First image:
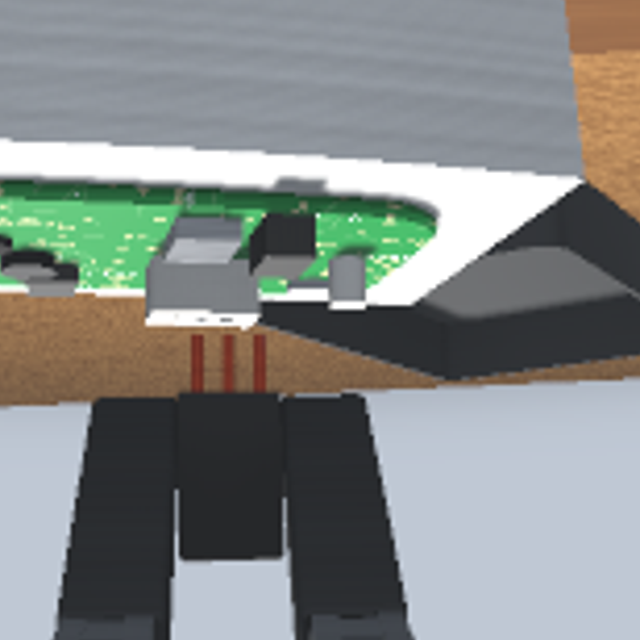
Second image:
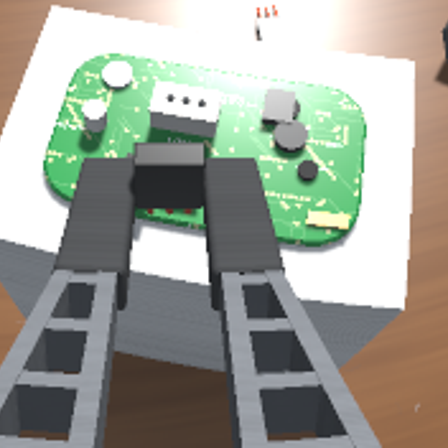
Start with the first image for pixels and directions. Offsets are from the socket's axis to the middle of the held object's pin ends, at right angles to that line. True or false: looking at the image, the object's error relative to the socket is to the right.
True
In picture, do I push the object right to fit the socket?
No
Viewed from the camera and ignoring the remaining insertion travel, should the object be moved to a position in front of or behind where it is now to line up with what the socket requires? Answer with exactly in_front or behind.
behind
